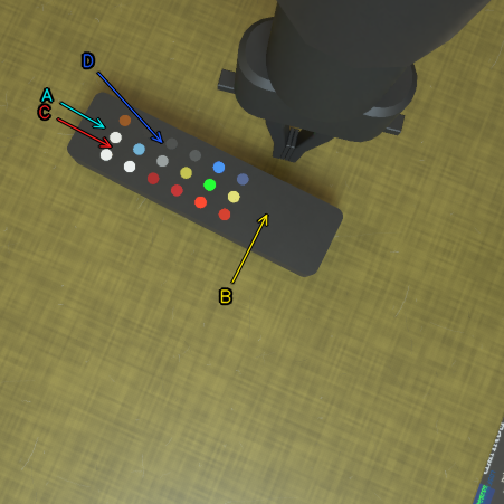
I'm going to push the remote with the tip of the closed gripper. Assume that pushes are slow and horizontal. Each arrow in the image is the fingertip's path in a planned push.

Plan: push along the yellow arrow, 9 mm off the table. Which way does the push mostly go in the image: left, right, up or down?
up

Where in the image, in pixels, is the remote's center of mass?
(204, 185)

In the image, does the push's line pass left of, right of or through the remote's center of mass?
Right of it

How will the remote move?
It slides, and turns counterclockwise by about 15° (seen from above).
